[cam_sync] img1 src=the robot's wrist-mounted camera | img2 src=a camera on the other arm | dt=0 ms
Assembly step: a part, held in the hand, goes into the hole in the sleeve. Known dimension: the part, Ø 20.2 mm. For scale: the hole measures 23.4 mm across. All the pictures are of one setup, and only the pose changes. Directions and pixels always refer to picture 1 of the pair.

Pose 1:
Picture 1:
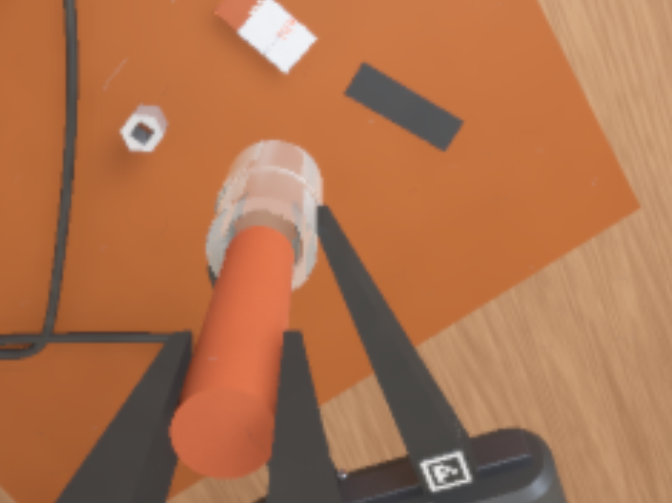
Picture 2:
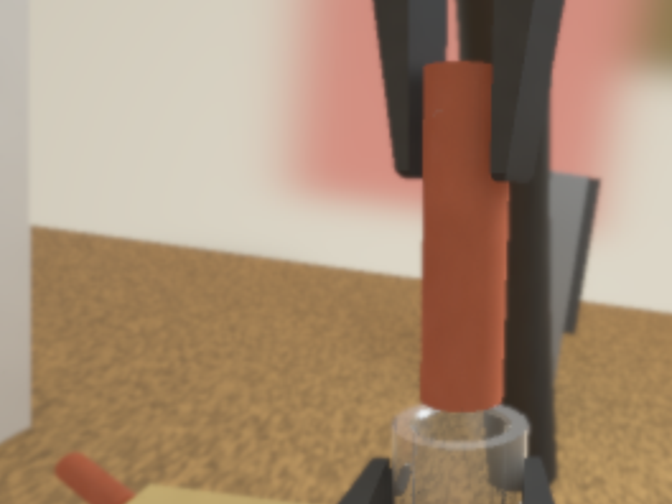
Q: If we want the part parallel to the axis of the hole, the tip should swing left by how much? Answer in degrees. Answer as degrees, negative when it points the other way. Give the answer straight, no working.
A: 0
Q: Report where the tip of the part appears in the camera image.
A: (259, 257)
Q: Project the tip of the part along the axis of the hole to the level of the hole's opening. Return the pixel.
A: (261, 249)
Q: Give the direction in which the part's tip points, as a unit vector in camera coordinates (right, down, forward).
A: [-0.03, -0.26, 0.96]

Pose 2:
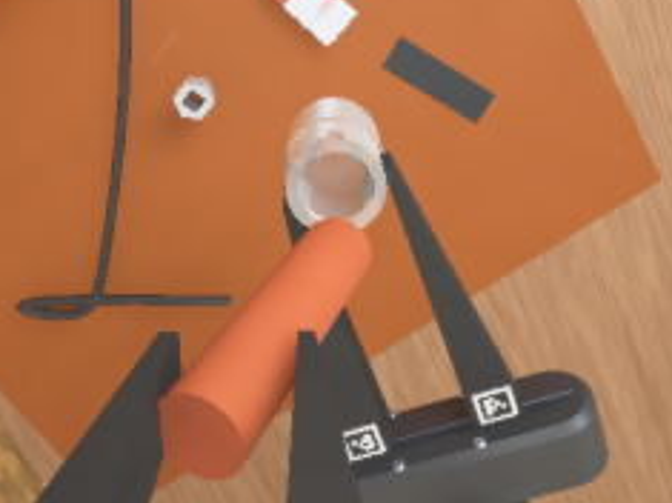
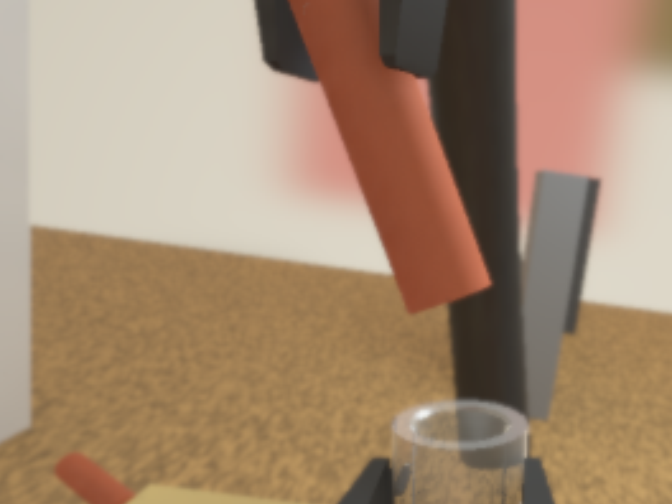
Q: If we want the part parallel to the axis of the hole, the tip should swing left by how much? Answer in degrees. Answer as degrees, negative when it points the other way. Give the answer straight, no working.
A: 22
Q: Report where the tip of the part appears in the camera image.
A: (338, 248)
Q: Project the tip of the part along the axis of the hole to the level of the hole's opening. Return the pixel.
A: (336, 208)
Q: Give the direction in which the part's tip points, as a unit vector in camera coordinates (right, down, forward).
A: [0.34, -0.33, 0.88]
